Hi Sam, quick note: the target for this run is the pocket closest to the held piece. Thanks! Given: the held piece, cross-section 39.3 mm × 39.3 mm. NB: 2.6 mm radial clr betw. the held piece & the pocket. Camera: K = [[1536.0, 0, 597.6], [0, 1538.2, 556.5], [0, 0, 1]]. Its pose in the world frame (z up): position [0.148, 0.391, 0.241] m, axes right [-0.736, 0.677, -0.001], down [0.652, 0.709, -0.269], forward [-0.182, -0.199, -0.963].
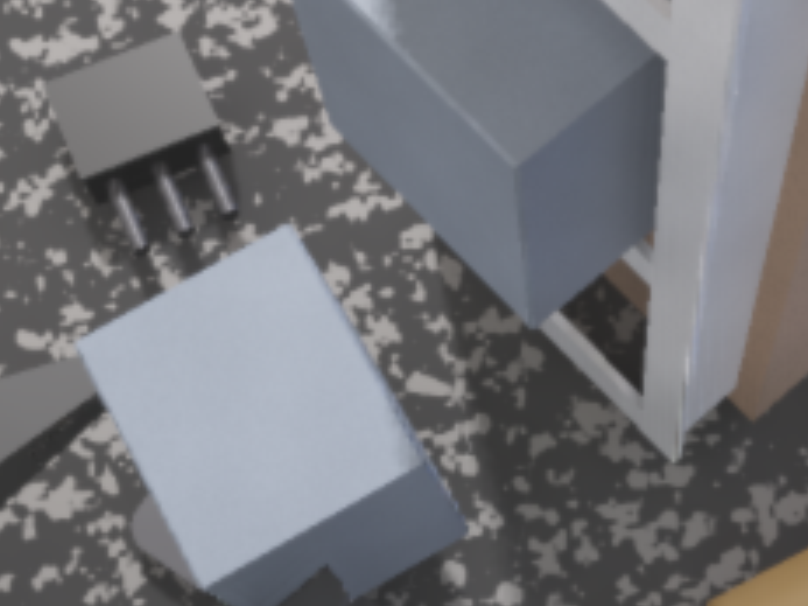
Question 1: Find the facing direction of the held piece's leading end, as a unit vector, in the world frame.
[-0.97, 0.22, 0.09]
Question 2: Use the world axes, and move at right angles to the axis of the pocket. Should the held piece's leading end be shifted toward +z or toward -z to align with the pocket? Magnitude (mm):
+z, 2.1 mm
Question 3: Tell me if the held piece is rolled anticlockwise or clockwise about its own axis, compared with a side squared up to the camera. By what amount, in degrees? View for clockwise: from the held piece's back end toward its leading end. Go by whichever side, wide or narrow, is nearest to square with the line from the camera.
Anticlockwise, 22°
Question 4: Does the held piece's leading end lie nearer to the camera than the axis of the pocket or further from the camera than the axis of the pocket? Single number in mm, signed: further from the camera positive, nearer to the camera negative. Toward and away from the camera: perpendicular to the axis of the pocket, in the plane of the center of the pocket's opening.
2.0
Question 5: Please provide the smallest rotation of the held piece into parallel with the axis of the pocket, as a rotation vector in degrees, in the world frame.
[0, -5, 13]
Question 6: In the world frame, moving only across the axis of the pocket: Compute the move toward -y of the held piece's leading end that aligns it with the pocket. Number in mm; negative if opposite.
-0.1
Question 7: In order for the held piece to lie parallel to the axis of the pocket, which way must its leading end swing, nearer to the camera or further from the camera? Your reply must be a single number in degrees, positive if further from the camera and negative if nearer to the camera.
10
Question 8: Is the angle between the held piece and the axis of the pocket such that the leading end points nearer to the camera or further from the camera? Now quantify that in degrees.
Nearer, 10°
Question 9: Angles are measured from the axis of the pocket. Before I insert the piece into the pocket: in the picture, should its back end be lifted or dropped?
Dropped
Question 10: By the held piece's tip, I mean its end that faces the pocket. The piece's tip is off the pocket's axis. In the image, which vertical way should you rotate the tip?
Up
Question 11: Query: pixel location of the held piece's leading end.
(386, 387)
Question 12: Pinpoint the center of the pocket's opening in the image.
(543, 251)
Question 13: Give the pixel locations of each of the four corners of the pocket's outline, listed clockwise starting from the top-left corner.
(428, 67), (650, 286), (641, 409), (457, 223)
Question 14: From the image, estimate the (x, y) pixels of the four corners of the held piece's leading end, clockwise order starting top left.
(292, 227), (355, 328), (469, 528), (424, 458)
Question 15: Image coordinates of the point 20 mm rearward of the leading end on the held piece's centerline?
(266, 455)
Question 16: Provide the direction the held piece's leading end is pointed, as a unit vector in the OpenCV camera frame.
[0.87, -0.50, 0.05]
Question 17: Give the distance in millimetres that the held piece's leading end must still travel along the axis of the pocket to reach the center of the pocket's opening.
30.6 mm
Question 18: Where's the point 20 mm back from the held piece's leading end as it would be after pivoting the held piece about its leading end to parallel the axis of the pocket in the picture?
(280, 475)
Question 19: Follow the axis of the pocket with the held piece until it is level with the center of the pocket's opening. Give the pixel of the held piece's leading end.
(543, 257)
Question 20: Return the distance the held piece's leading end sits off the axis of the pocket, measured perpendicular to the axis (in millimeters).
2.1 mm
